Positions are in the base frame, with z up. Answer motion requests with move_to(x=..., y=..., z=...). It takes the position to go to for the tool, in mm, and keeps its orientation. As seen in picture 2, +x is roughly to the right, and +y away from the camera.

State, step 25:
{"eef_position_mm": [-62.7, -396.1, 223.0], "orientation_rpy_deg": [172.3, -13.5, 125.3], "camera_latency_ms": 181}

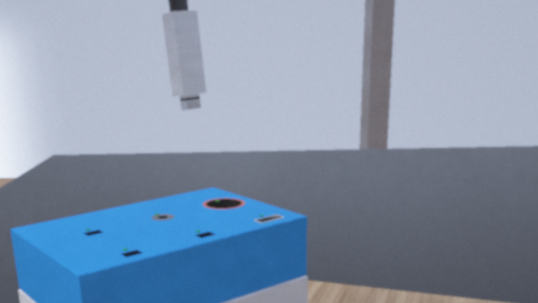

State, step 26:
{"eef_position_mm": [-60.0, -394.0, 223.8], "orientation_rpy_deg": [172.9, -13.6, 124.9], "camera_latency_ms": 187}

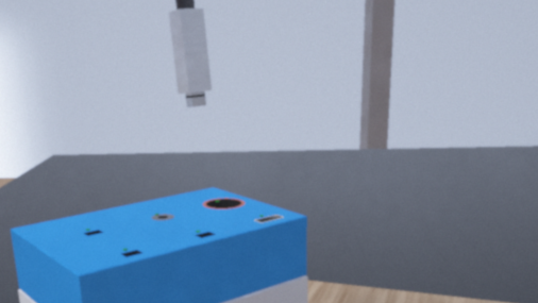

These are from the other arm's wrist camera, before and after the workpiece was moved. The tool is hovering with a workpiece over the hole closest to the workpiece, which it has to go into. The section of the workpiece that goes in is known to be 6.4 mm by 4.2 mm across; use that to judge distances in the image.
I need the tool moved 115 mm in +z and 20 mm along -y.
move_to(x=-60.0, y=-414.0, z=338.8)
